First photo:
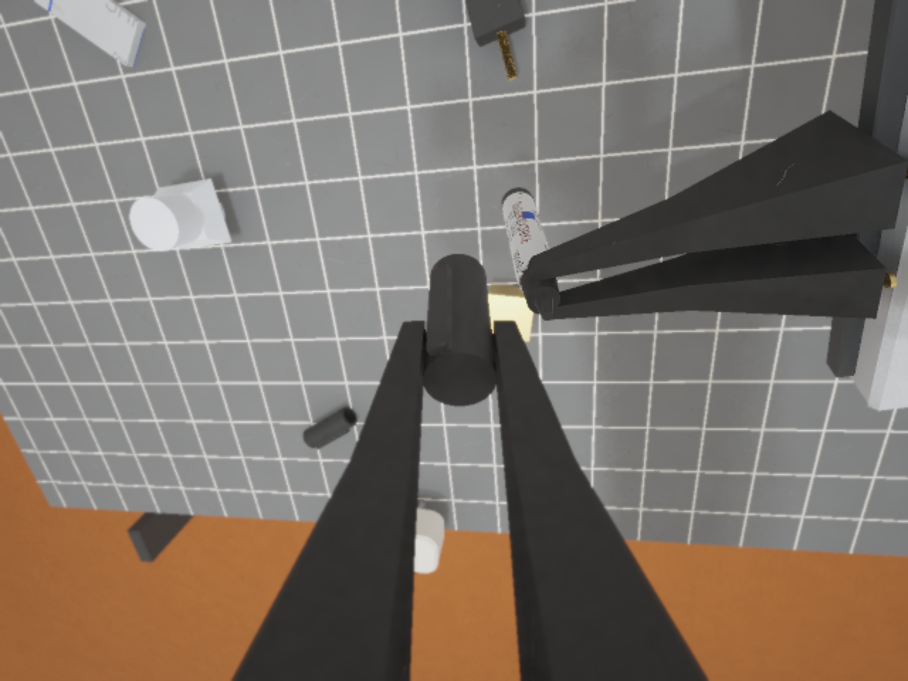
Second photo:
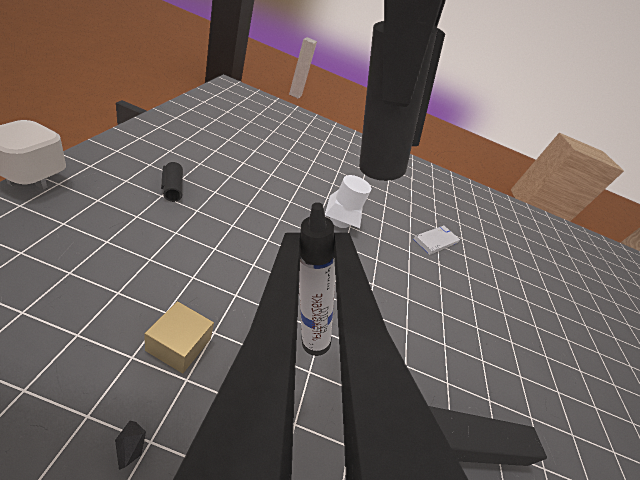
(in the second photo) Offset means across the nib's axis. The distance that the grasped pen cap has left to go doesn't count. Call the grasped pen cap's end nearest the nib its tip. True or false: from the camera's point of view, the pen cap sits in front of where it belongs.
False
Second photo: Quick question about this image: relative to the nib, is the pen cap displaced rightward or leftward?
It's displaced rightward.
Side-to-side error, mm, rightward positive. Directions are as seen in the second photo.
21.2 mm
